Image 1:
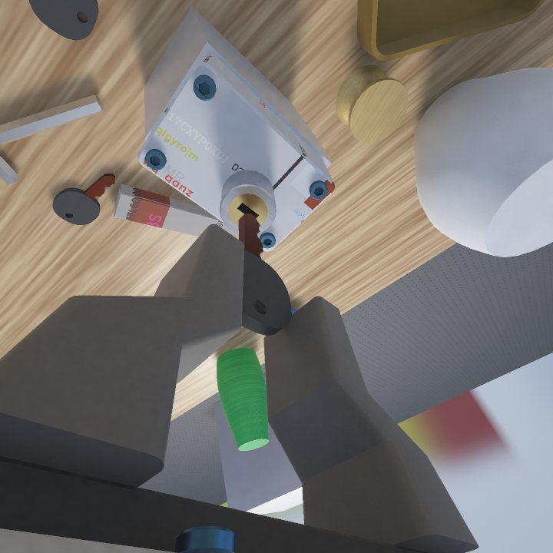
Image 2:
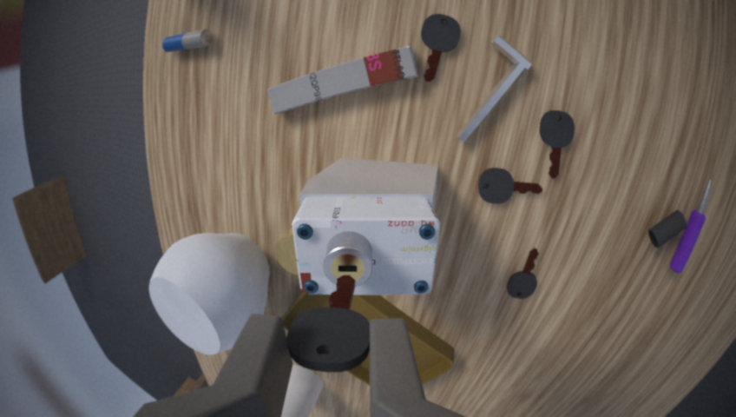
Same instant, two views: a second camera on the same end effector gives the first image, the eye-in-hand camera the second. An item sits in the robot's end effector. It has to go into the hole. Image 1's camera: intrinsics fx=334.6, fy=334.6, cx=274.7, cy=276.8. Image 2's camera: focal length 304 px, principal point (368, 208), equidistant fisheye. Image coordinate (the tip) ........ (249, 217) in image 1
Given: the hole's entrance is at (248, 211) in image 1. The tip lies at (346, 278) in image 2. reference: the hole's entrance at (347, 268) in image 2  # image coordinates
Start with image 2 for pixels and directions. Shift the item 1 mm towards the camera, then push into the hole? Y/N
No. Swing the item's rear end 6° right and 3° away from the camera, pivoting on its tip. Then make that move, and slide it straight in.
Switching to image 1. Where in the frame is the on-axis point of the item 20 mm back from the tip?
(252, 259)
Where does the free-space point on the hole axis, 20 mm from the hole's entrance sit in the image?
(248, 244)
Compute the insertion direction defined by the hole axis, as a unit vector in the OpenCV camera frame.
[-0.06, -0.63, 0.78]
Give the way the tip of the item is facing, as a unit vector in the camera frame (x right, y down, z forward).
[-0.09, -0.71, 0.70]
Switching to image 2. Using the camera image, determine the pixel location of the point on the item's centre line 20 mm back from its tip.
(337, 311)
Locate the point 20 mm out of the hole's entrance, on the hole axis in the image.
(344, 302)
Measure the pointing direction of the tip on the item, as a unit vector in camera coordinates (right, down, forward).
[0.09, -0.33, 0.94]
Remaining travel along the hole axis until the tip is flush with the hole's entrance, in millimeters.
5 mm
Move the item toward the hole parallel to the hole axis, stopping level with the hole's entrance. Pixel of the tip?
(347, 270)
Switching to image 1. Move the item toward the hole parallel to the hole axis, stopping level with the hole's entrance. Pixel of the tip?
(249, 210)
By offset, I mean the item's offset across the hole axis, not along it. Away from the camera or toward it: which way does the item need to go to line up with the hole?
away
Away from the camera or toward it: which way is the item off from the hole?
toward
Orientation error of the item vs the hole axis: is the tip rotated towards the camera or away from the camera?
towards
